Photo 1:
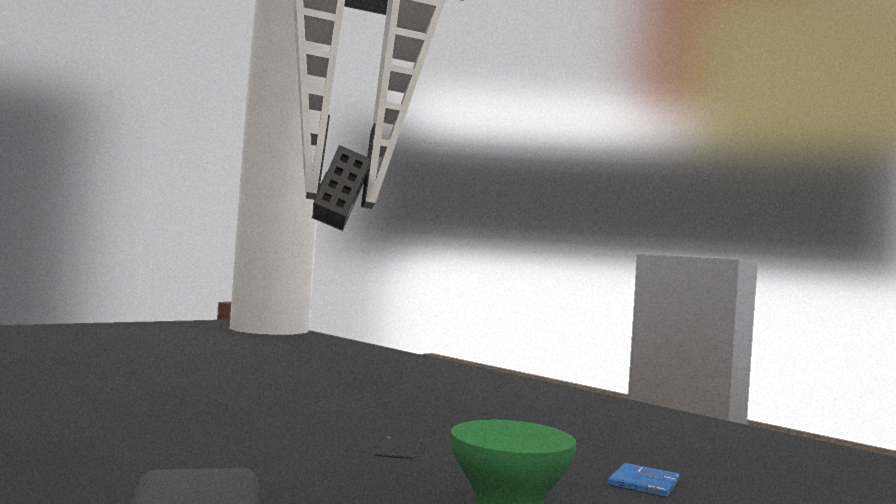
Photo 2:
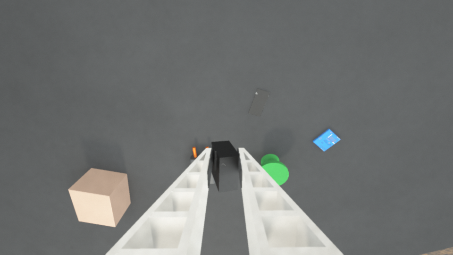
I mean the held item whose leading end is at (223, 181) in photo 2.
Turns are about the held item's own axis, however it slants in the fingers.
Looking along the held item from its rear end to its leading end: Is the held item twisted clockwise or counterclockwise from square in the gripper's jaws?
Counterclockwise
